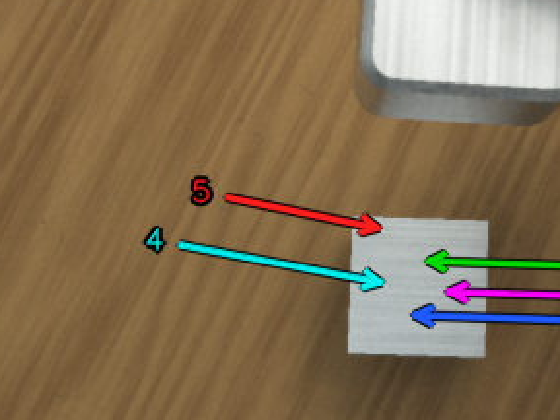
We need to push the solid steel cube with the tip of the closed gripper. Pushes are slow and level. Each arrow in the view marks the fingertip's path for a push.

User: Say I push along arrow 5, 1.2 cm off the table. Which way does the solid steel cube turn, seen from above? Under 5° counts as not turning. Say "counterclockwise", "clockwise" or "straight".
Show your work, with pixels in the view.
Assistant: The push goes from (227, 197) to (377, 228).
In the view, it goes mostly right.
The center of mass is at (417, 290).
The push's line passes above the center of mass.
Pushing right, above the center of mass, turns it clockwise.
Answer: clockwise
